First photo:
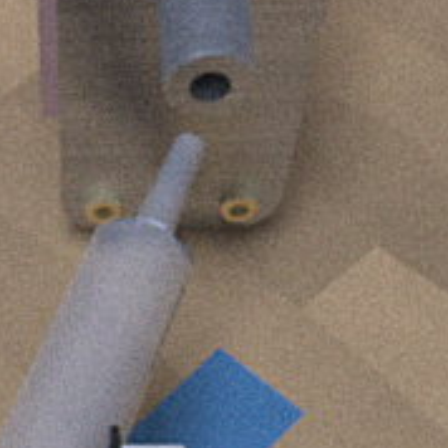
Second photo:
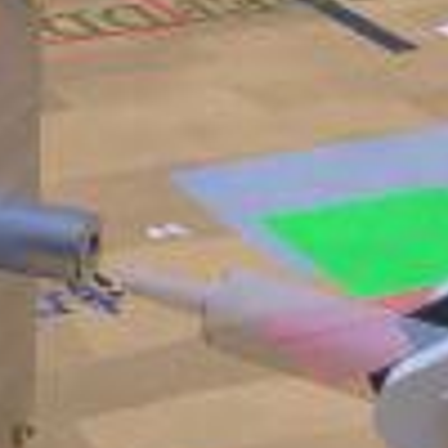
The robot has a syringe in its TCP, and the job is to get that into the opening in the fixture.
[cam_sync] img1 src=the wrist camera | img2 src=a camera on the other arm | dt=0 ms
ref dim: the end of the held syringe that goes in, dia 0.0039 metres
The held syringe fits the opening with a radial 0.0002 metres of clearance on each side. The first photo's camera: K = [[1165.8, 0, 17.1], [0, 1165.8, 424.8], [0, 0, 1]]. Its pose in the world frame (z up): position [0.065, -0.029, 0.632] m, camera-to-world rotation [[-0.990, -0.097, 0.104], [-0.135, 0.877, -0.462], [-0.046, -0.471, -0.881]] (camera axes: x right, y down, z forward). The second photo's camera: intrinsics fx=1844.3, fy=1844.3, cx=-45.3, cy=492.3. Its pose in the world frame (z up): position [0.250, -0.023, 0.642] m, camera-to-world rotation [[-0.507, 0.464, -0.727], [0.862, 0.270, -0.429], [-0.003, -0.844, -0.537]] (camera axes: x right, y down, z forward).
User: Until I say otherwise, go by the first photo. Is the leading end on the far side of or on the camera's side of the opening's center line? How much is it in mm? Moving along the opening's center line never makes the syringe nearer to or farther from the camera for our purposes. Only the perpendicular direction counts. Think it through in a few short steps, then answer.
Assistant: The first photo: leading end at [189, 145], opening at [210, 87]
The second photo: leading end at [129, 279], opening at [92, 249]
Let g be the gap along the axis, d the offset away from the first photo's camera, and s the offset to the right in the first photo
s ≈ -2.4 mm
In the first photo it looks 5.3 mm out along the axis: 0.72 g + 0.69 d + 0.01 s = 5.3
In the second photo it looks 2.8 mm across the axis (down is positive): 0.83 d - 0.56 s = 2.8
Solving: g = 5.7 mm, d = 1.8 mm
So: far side, 1.8 mm
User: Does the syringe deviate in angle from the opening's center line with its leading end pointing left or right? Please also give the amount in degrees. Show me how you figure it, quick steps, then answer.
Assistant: Leading end at [189, 145]
30 mm back along its center line: [87, 380]
If it were straight, that would be at [208, 411]
The difference has a component of 116.2 px left
At about 11.57 px/mm, that's 116.2 / 11.57 = 10.0 mm
Its back end leans asin(10.0 / 30) = 19° that way, so its leading end points right
So: right, 19°
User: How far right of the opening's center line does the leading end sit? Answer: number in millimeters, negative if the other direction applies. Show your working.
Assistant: Leading end at [189, 145], opening at [210, 87]
Gap along the axis ≈ 5.7 mm
Pushed straight in, it lands at [186, 102]
Its miss has a component of 24.5 px left
Scale that way ≈ 10.11 px/mm
Offset = 24.5 / 10.11 = 2.4 mm
So: -2.4
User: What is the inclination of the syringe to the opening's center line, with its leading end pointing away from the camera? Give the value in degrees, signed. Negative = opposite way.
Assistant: 7
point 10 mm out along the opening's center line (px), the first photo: [216, 165]
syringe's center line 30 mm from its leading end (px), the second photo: [335, 343]
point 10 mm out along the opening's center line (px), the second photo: [169, 263]
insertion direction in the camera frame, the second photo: [-0.92, -0.21, 0.34]
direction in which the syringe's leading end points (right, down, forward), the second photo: [-0.72, -0.31, 0.62]
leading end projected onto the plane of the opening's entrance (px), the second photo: [85, 271]
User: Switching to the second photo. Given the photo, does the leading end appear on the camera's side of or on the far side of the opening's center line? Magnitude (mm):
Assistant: camera's side, 1.0 mm
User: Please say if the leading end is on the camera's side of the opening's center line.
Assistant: yes
